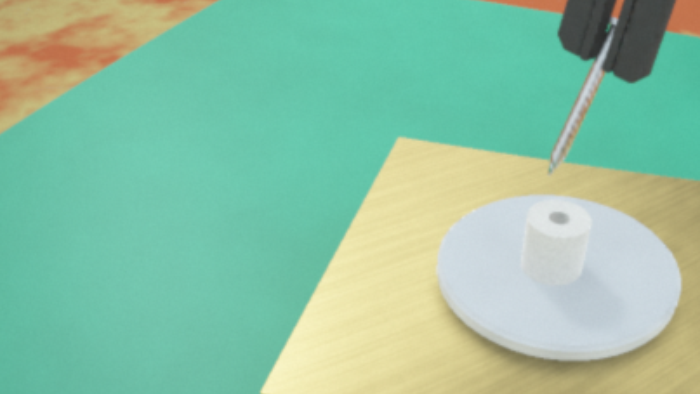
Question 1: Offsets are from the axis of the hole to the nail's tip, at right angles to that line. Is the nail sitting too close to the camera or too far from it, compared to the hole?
Too far
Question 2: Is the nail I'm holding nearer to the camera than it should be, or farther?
It's farther than it should be.
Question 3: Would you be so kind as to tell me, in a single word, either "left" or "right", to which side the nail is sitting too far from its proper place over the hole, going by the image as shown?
left
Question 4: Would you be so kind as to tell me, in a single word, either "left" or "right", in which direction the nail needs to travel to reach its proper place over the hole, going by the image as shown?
right
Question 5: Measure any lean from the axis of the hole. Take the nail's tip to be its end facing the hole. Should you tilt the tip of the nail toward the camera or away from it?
away
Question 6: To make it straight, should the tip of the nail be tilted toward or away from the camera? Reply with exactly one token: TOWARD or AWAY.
AWAY
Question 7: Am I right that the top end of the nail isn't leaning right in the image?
No
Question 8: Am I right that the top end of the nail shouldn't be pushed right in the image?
Yes
